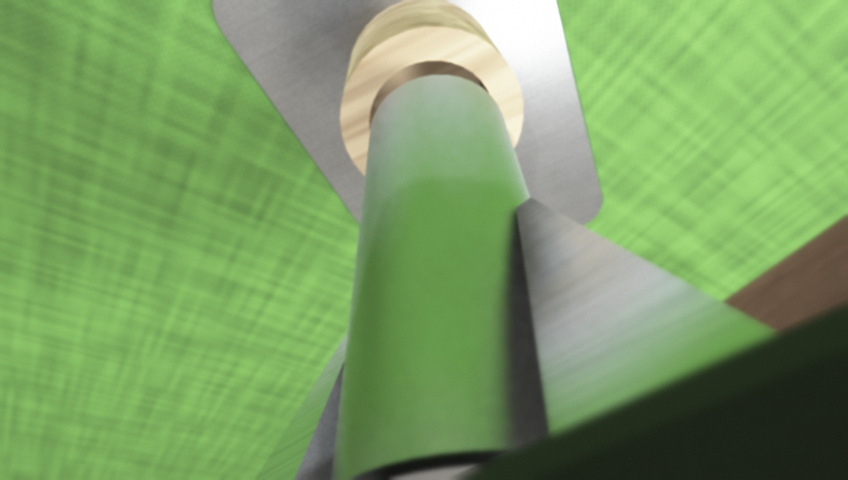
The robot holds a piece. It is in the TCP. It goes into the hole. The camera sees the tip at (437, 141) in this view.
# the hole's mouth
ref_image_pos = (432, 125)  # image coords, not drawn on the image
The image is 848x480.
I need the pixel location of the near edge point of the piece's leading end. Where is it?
(424, 76)

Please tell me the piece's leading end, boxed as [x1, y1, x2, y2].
[370, 74, 505, 194]

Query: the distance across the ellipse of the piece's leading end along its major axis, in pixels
137 px

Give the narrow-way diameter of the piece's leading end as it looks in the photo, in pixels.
119 px

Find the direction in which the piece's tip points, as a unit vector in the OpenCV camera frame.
[-0.03, -0.70, 0.72]

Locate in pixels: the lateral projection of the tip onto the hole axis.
(436, 148)

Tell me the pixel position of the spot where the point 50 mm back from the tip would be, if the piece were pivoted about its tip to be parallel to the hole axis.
(472, 311)

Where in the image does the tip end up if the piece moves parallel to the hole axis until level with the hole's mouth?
(433, 118)

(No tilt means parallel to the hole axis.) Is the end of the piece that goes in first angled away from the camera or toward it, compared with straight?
toward

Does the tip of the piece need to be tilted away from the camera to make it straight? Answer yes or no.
yes

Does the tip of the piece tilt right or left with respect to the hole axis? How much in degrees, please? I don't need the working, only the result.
right, 3°

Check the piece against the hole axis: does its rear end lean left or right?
left

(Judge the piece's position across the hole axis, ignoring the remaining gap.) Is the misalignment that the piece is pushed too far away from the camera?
No
